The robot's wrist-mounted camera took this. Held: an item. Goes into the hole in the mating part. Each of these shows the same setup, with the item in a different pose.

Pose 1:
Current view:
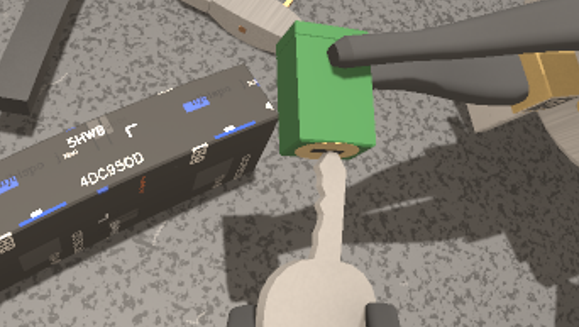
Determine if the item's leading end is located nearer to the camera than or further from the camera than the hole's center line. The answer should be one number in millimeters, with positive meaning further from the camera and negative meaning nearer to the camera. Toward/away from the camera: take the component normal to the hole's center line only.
-1.4
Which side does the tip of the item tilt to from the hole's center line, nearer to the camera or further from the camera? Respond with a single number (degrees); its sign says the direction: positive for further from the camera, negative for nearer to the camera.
-3
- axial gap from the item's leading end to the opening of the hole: 0.8 mm

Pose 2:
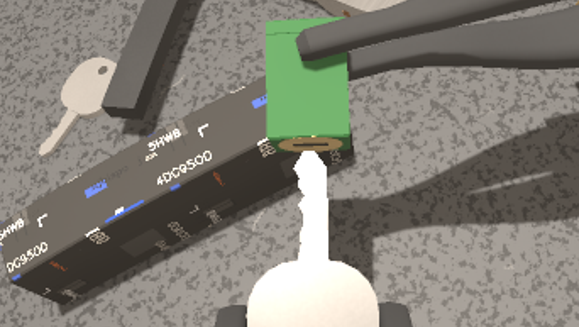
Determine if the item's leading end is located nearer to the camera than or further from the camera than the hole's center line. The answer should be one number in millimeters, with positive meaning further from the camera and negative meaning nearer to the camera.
-2.7
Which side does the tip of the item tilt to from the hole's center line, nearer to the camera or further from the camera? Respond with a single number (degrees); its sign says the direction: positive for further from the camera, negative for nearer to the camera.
-2
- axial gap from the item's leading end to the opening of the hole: 2.2 mm
